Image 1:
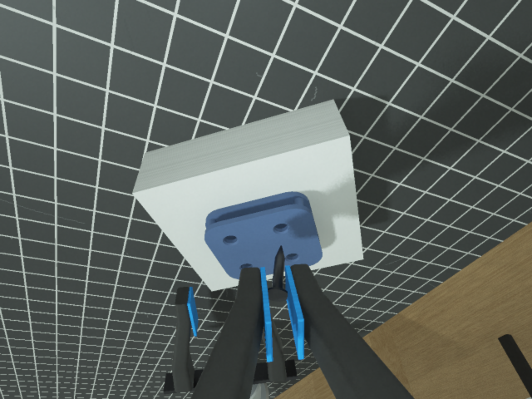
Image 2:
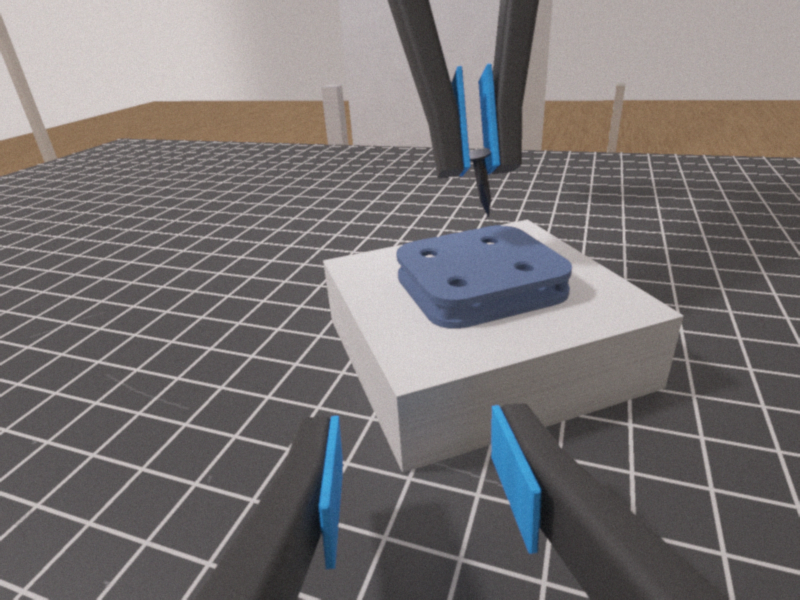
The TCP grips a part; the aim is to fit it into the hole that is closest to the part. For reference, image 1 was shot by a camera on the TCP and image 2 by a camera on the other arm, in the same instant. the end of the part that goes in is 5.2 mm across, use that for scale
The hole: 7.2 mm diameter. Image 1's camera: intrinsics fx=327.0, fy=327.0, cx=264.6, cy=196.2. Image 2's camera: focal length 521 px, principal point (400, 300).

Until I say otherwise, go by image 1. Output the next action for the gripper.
Tilt the part's tail end 10° right, pivoting on its tip. Move the part 1.2 mm right. Then slide it straight in.
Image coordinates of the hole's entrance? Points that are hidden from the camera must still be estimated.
(281, 228)
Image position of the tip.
(281, 245)
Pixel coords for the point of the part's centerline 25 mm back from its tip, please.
(277, 289)
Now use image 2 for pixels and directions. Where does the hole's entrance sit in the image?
(490, 239)
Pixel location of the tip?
(488, 216)
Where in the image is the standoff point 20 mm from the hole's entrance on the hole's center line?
(491, 196)
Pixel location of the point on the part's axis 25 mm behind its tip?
(479, 160)
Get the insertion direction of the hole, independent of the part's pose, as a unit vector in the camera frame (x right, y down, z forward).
[0.06, 0.86, 0.50]
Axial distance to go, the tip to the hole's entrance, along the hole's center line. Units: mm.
11.0 mm
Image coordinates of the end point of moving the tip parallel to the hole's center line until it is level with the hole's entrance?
(487, 240)
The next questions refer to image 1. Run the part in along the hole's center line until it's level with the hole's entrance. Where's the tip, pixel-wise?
(279, 229)
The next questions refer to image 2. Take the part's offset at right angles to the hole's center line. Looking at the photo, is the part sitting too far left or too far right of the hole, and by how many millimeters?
Too far left, 1.1 mm
